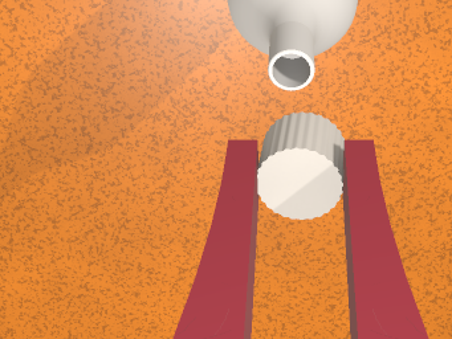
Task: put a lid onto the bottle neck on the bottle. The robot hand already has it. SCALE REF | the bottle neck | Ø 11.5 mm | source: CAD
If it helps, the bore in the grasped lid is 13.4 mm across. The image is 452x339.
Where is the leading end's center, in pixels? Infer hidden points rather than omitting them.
[304, 147]
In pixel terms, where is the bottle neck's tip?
[291, 70]
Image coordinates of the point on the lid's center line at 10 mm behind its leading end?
[300, 173]
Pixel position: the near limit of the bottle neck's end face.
[291, 50]
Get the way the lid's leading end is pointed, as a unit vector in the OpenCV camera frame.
[0.08, -0.51, 0.86]
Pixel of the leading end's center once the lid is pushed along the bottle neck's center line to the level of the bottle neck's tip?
[304, 81]
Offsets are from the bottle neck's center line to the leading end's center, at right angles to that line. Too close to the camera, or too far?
Too far.
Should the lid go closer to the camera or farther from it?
Closer
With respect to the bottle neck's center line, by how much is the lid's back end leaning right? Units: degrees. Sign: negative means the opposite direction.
-5
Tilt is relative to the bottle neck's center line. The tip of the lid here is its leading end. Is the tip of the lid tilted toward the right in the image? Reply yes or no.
yes
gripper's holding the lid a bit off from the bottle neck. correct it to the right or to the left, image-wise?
to the left
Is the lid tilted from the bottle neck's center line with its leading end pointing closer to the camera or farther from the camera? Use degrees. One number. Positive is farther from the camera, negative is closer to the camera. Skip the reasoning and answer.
0
